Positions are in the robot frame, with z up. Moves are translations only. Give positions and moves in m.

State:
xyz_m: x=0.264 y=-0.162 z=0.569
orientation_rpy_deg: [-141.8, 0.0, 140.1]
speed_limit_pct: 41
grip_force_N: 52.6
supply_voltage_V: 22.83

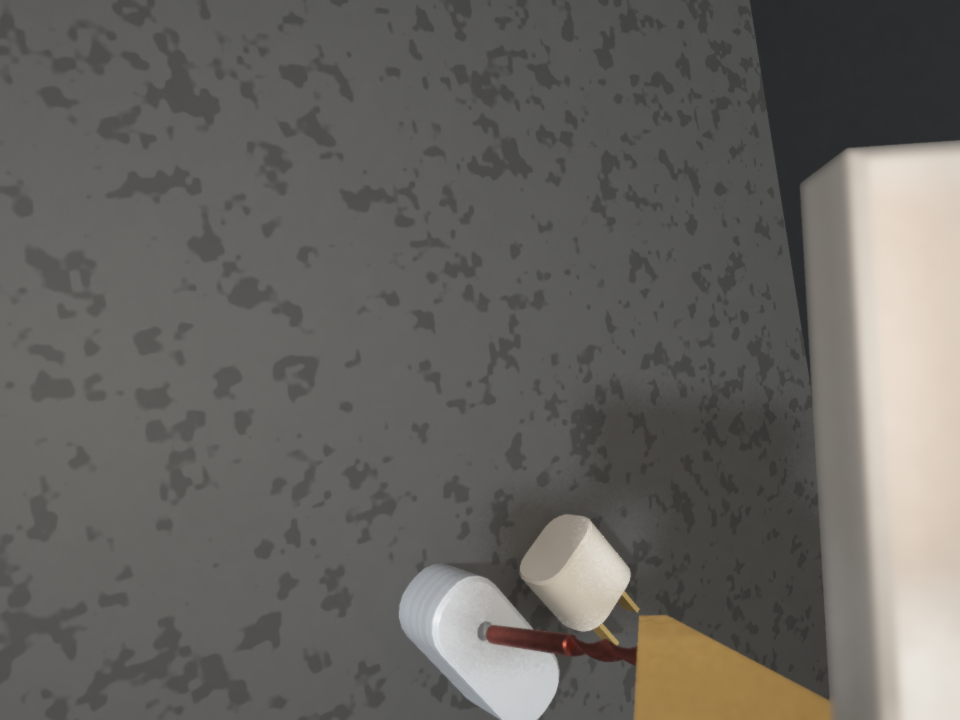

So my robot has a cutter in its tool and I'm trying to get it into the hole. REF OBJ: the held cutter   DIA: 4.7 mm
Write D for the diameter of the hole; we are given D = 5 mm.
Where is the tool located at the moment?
x=0.264 y=-0.162 z=0.569

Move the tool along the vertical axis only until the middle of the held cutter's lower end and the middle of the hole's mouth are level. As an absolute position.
x=0.264 y=-0.162 z=0.565
